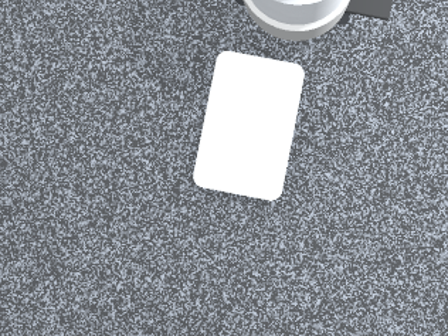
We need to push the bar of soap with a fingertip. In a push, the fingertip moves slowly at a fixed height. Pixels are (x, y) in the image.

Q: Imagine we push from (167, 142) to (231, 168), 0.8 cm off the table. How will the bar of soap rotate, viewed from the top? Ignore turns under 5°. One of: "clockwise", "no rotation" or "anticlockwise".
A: anticlockwise

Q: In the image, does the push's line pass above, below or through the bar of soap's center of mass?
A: Below it

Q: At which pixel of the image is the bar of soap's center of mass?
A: (249, 125)
